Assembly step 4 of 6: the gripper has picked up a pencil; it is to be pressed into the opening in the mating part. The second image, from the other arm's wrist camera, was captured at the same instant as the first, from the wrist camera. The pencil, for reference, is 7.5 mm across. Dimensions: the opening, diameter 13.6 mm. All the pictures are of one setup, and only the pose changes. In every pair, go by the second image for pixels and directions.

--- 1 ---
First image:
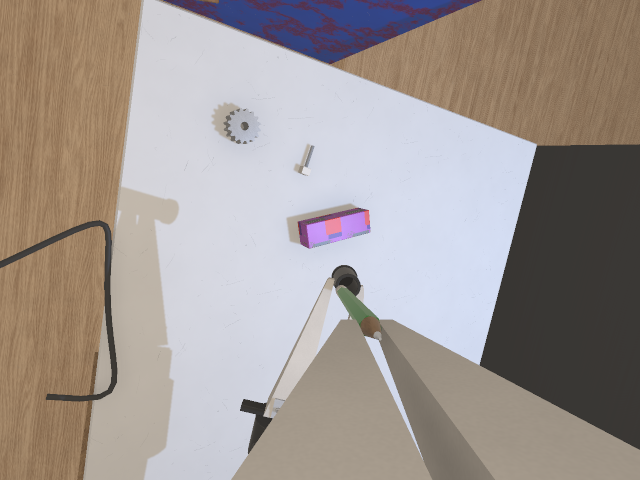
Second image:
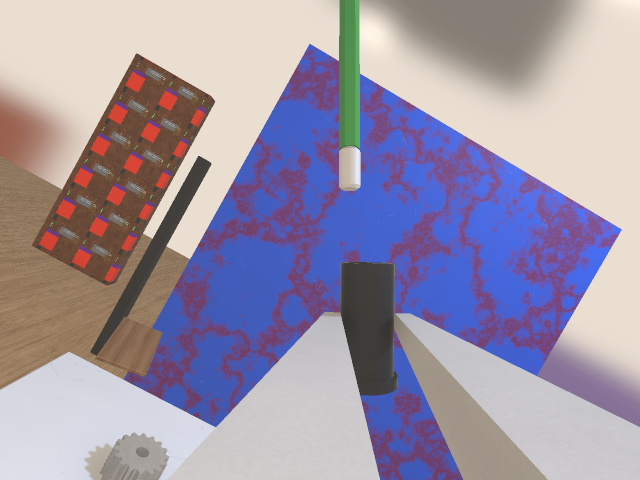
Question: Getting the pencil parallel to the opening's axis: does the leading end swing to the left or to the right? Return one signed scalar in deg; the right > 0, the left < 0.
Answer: -1
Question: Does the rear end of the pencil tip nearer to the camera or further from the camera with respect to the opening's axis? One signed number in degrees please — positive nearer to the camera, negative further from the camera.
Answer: -6

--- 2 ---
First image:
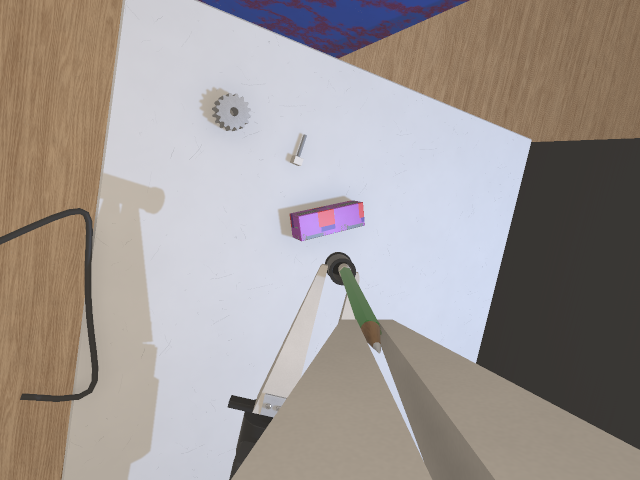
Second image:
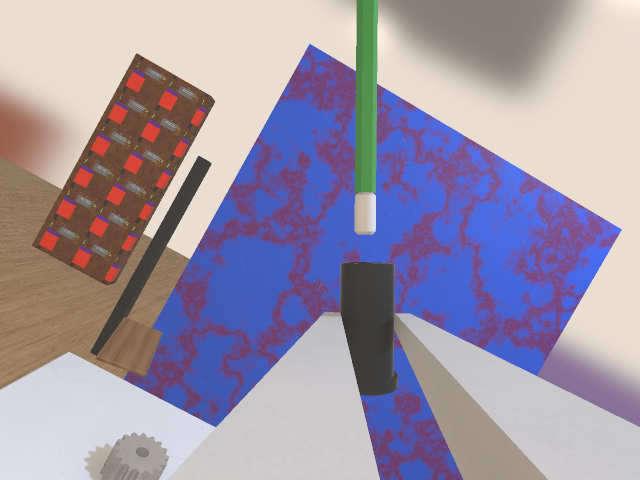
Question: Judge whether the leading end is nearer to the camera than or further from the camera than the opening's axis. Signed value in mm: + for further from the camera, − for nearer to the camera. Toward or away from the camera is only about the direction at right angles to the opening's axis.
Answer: 3.0
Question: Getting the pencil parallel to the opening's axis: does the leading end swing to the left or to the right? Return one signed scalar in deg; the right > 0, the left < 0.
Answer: 0
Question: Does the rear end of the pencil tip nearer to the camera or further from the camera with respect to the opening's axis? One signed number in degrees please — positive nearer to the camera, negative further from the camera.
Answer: 2

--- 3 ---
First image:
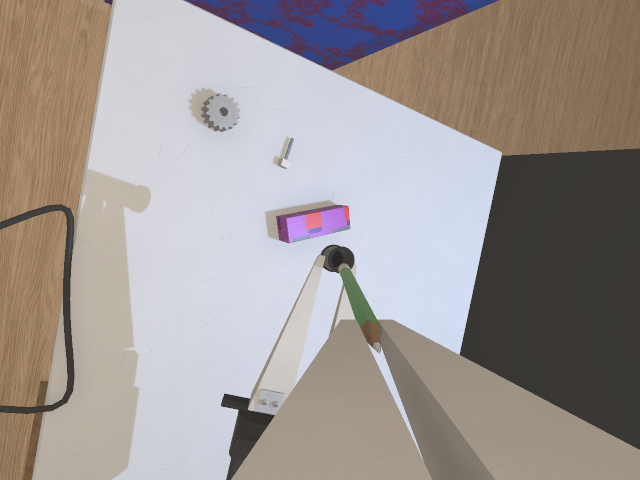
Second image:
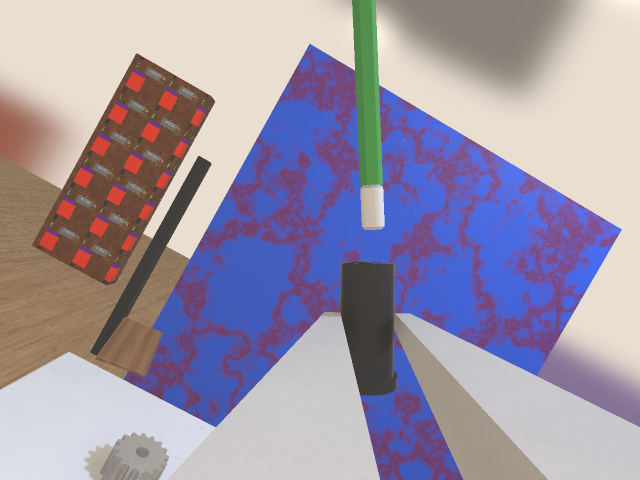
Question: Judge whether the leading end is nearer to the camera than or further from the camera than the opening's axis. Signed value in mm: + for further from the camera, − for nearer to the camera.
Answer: -5.2
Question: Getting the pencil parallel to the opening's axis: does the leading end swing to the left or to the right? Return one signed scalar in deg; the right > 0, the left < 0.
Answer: -3
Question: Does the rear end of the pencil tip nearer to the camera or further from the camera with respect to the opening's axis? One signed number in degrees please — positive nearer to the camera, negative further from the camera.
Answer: 7

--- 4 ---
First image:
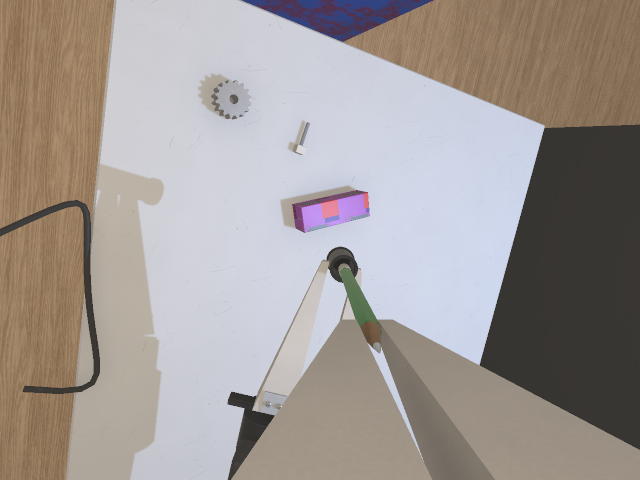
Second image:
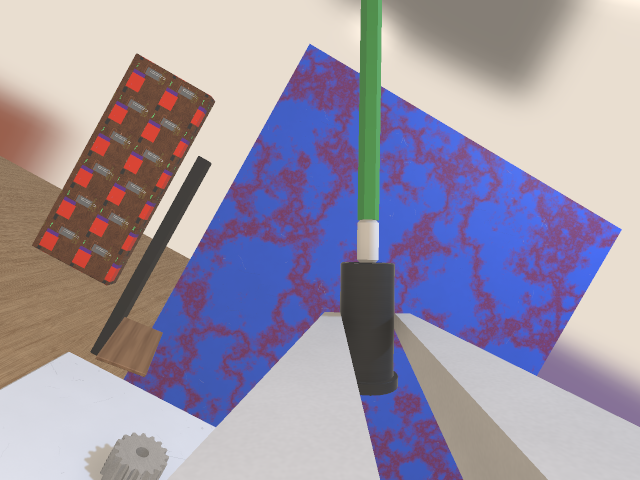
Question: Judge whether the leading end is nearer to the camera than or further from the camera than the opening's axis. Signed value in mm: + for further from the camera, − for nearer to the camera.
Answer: 0.0
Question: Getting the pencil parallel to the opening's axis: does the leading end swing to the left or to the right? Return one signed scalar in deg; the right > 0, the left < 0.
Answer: 0
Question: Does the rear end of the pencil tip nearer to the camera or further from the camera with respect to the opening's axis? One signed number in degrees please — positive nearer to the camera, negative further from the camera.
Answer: 0

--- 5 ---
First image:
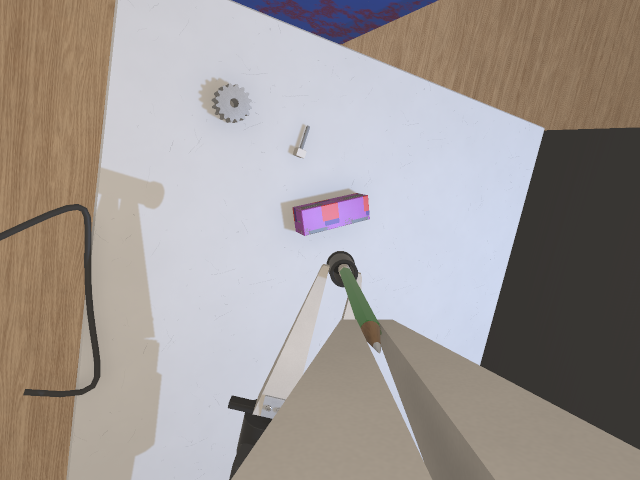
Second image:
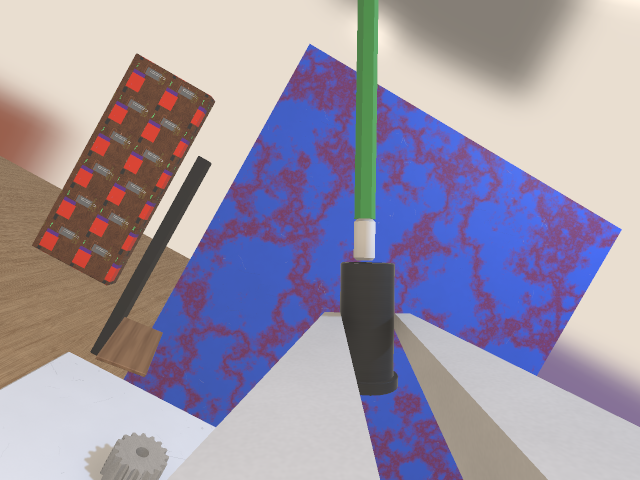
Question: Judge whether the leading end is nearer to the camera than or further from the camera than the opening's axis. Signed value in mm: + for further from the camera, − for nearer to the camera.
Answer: 2.7
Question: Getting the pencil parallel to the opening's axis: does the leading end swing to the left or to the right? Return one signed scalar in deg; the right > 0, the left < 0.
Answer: 0
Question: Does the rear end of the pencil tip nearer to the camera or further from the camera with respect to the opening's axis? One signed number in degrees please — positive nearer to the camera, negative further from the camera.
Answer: 0
